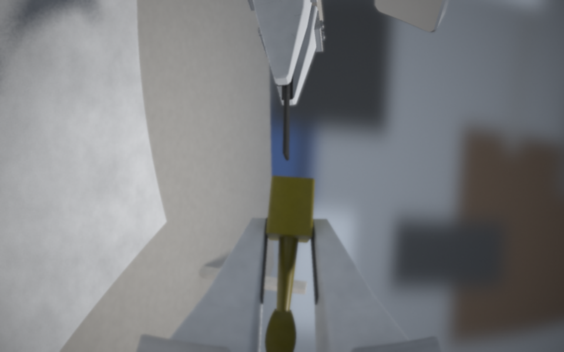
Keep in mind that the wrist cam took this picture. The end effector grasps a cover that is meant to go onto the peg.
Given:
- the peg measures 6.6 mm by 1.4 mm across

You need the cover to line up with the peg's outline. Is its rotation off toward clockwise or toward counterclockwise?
It's off toward clockwise.
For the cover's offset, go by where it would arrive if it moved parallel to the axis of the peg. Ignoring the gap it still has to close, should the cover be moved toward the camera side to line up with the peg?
Yes
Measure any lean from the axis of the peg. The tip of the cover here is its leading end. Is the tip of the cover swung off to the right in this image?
Yes.
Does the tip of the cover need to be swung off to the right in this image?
No.
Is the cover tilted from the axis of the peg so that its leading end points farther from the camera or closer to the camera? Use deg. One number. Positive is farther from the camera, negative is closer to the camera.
0
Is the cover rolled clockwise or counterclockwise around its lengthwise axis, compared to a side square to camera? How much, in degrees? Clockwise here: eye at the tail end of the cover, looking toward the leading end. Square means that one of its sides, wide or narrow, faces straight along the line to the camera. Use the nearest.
0°
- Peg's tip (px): (285, 157)
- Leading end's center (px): (292, 185)
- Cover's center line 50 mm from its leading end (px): (280, 341)
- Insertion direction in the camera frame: [0.02, -0.94, 0.35]
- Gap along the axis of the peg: 0.9 cm
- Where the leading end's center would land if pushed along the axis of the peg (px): (292, 160)
